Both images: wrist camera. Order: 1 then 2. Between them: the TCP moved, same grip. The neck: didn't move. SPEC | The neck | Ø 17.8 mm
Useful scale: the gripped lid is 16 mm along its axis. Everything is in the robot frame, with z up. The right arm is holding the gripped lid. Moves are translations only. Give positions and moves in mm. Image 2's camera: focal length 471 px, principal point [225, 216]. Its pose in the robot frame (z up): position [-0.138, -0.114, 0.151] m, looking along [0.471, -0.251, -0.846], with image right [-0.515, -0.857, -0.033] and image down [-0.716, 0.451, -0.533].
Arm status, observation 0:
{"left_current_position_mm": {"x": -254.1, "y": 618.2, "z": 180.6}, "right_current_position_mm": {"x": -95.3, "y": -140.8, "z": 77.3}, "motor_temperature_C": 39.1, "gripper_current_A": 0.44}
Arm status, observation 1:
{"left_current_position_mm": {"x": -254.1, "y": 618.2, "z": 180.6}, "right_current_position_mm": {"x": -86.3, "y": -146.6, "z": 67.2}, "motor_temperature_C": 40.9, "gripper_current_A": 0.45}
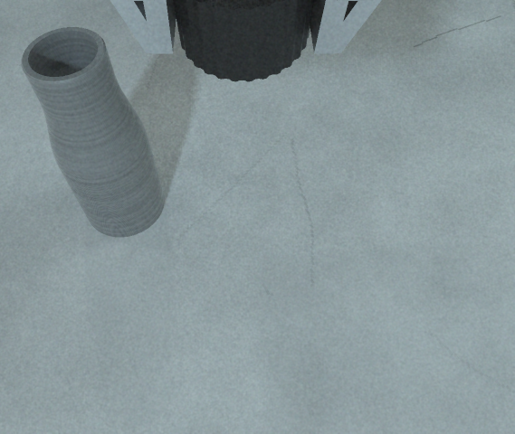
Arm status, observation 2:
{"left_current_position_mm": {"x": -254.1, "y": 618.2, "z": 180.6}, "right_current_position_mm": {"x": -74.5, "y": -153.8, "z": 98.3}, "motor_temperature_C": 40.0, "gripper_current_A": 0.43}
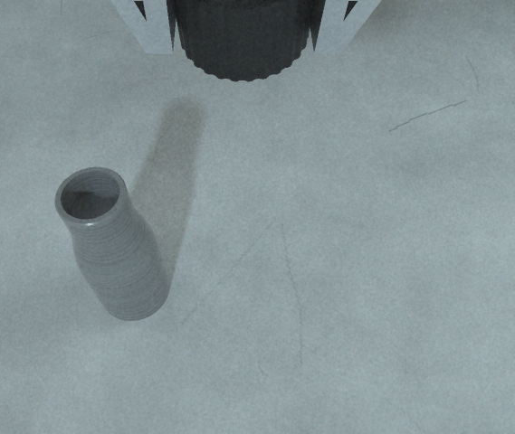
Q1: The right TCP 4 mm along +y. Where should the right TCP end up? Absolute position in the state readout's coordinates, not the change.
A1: {"x": -74.5, "y": -149.8, "z": 98.3}
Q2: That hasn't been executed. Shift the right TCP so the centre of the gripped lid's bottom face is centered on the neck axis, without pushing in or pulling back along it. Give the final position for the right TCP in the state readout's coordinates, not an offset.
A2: {"x": -62.9, "y": -116.4, "z": 98.3}
